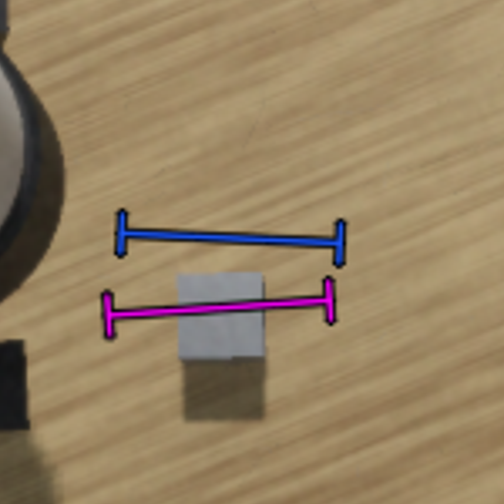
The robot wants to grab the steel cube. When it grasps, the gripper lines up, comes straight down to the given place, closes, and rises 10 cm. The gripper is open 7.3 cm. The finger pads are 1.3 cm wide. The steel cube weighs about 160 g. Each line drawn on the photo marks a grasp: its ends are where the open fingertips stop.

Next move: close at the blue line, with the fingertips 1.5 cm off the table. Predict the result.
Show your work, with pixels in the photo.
Open fingertips: [121, 233] and [339, 243]
Way in: clear.
Between the pads: nothing. They close 0.6 cm to the side of it.
Answer: The fingers miss it, and close on air.
